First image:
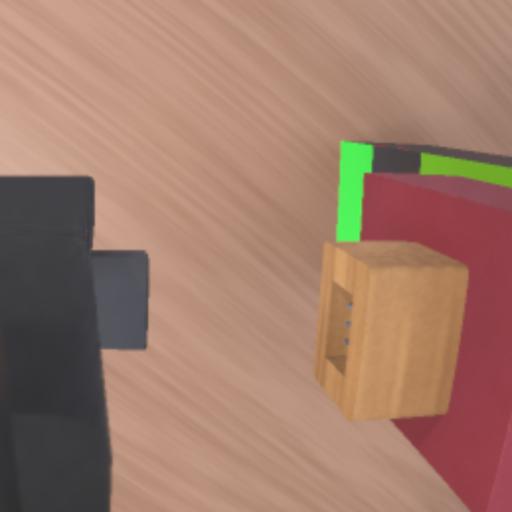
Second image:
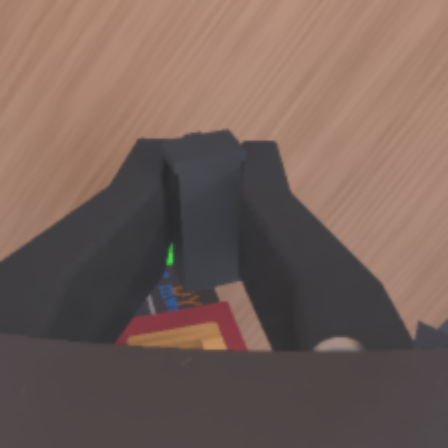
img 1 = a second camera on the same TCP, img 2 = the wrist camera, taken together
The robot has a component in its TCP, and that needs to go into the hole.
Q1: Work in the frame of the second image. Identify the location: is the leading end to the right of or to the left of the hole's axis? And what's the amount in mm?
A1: 6.3 mm right
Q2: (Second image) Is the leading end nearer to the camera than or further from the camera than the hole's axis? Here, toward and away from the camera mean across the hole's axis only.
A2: nearer
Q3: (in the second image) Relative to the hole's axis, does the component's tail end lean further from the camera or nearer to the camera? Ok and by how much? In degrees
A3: 3° further
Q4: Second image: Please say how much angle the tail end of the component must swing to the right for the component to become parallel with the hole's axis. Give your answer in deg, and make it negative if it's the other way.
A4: 0
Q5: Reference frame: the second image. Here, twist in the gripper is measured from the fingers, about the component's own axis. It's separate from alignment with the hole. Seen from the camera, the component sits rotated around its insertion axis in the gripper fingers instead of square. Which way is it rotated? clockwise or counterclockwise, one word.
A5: counterclockwise
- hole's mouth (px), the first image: (338, 327)
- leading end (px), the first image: (147, 298)
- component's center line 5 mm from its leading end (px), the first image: (104, 297)
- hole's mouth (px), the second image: (180, 357)
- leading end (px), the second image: (206, 276)
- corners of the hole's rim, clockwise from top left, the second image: (151, 348), (200, 339), (210, 365), (158, 375)
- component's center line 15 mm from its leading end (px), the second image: (204, 208)
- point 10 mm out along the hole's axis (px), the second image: (177, 325)
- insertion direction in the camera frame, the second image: [-0.01, 0.91, 0.40]
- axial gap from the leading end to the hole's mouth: 26.0 mm
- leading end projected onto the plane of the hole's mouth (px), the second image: (211, 367)
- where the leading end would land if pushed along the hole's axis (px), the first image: (355, 296)
